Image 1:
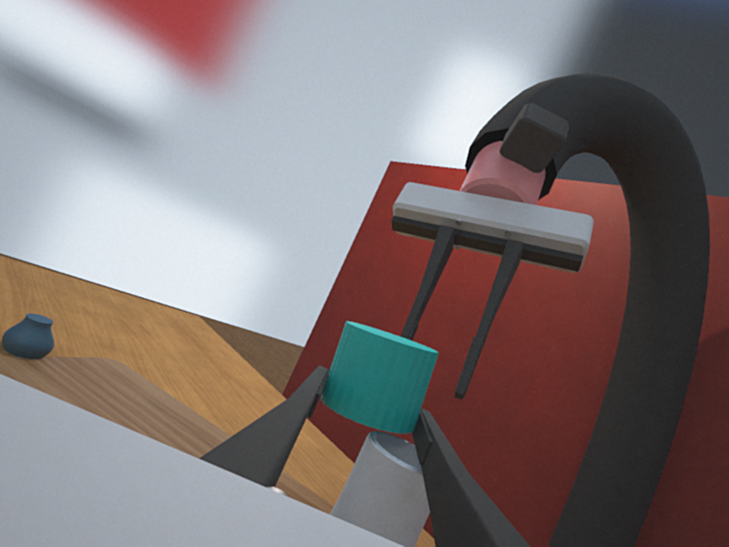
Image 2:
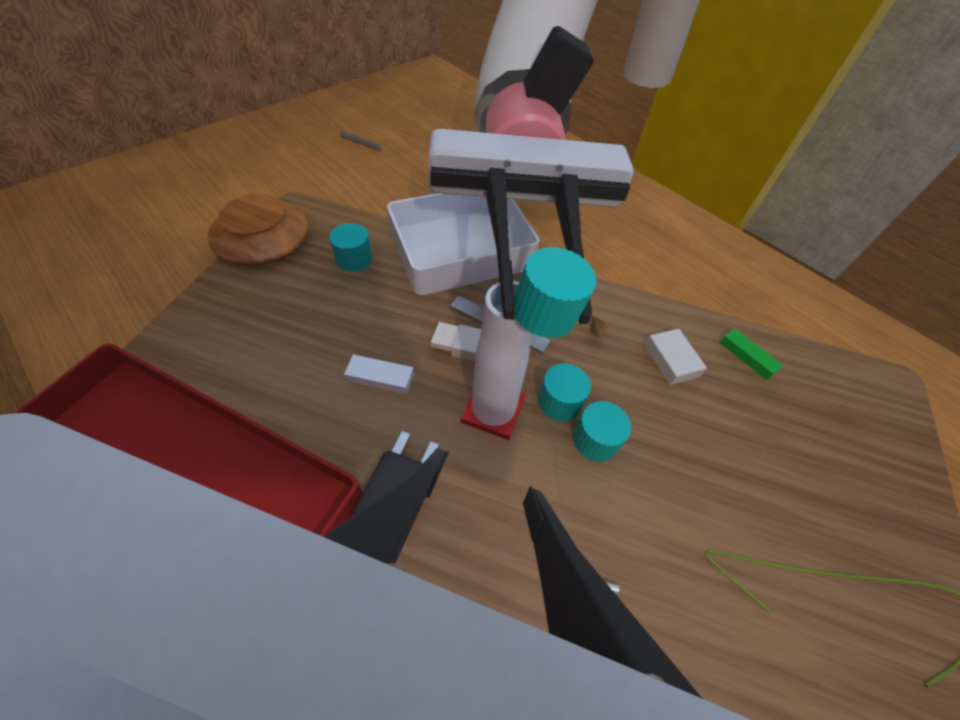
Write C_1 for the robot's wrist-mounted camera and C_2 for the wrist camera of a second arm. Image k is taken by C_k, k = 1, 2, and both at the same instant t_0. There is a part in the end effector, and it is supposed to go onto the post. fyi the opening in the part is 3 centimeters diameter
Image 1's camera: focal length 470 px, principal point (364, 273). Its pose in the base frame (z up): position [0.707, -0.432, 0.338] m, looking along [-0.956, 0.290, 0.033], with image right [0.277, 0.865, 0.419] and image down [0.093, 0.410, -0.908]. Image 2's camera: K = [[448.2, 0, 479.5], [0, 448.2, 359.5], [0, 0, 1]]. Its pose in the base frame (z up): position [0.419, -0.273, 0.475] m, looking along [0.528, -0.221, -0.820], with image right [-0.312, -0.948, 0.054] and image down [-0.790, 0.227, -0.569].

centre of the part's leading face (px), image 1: (367, 412)
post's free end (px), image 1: (407, 452)
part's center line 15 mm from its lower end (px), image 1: (380, 372)
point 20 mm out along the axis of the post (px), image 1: (432, 397)
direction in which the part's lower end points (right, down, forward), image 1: [-0.31, 0.95, -0.05]
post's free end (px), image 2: (511, 299)
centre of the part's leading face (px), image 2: (544, 311)
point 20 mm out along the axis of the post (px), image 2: (516, 272)
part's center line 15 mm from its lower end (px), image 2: (552, 292)
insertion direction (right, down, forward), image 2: [-0.05, 0.57, 0.82]
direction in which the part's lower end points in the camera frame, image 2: [-0.17, 0.55, 0.82]
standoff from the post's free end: 4 mm
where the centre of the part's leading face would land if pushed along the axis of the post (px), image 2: (543, 315)
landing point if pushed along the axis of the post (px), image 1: (362, 422)
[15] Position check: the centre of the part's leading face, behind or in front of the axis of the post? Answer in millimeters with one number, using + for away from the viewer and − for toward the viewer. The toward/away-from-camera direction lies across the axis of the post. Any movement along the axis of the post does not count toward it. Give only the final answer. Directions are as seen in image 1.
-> 9
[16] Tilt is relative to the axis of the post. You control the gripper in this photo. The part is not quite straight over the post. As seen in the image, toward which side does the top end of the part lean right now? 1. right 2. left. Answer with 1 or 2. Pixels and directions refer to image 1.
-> 2
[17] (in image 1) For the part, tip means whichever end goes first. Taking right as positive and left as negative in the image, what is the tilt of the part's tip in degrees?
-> 6°
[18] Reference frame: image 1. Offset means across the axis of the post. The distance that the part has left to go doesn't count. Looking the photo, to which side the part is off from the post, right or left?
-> Left
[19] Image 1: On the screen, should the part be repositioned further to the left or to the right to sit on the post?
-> It should be repositioned further to the right.
